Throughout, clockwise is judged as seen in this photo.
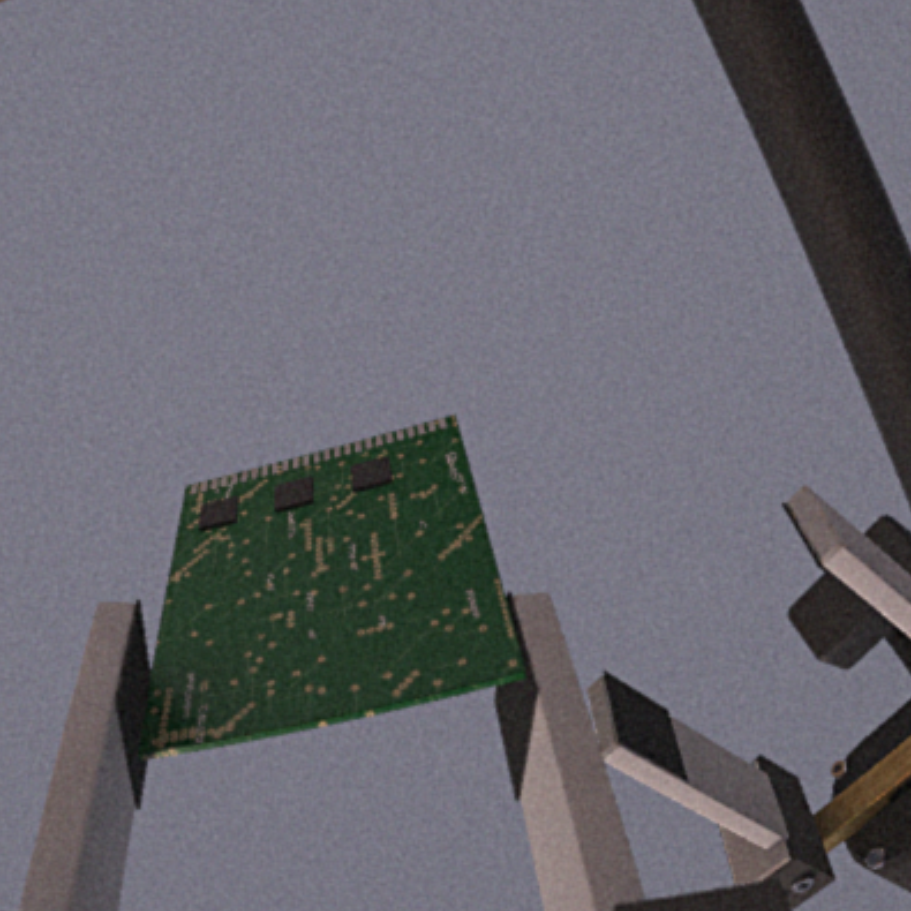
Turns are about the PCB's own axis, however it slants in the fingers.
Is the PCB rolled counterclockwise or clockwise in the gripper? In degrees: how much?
16 degrees counterclockwise

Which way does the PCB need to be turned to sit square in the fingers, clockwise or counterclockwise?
Clockwise
